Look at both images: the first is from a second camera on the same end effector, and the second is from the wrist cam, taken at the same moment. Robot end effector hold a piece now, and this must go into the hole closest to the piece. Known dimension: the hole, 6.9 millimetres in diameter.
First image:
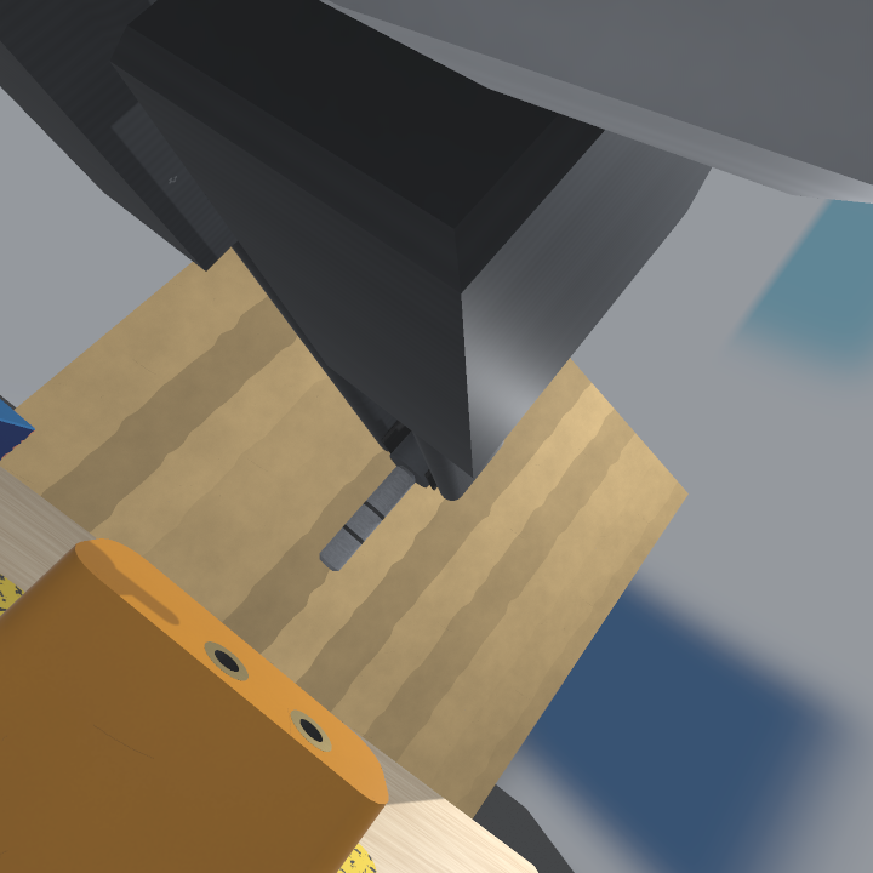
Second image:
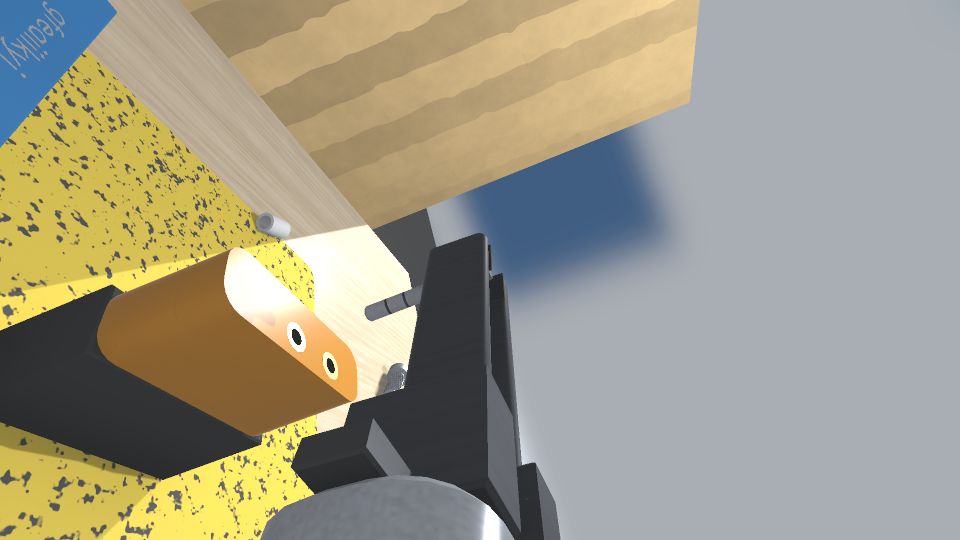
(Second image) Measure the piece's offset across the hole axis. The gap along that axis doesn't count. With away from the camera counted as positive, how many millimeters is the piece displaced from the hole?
2.3 mm
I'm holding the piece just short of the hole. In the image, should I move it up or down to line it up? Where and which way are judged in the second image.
up
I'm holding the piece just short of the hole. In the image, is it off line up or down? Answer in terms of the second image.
down
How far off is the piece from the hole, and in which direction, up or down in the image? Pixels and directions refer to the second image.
1.6 mm down
